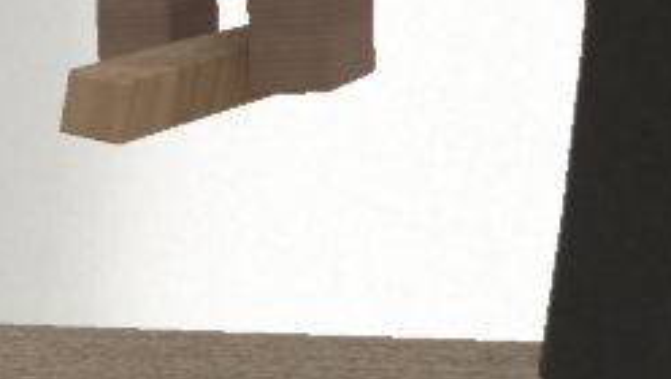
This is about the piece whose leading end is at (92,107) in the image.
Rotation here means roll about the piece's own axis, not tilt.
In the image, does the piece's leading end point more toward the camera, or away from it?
toward
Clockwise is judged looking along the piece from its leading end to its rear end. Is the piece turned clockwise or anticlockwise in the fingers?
clockwise
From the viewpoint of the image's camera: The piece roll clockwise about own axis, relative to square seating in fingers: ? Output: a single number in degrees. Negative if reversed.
12
